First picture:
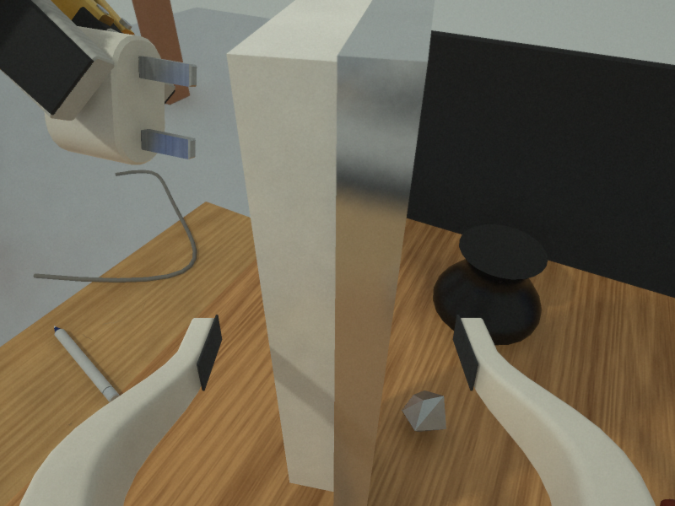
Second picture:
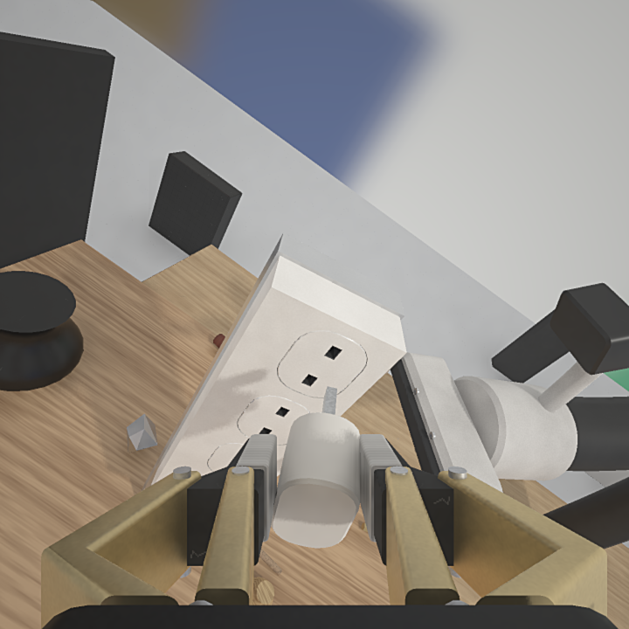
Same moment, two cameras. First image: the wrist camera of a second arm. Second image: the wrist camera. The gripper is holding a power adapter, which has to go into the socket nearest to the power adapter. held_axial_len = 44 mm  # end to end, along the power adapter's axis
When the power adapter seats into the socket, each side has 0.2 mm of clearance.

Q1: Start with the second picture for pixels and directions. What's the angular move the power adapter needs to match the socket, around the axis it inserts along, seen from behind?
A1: 18.5 degrees clockwise

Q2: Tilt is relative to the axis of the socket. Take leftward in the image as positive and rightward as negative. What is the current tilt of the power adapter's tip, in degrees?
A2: -3.1°

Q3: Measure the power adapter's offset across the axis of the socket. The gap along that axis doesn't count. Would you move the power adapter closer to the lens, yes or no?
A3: No

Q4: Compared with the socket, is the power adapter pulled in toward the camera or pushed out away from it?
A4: Pulled in

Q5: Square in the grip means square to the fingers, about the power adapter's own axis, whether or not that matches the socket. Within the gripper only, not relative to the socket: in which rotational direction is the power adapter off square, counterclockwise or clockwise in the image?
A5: Clockwise

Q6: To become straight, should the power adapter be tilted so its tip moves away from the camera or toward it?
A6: It should be tilted so its tip moves toward the camera.

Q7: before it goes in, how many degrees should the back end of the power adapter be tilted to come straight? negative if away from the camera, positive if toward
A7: -5.1°

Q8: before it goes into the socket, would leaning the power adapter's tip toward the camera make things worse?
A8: no

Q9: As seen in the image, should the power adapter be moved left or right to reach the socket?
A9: Left

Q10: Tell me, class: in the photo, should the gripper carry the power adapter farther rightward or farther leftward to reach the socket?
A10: It should carry it farther leftward.
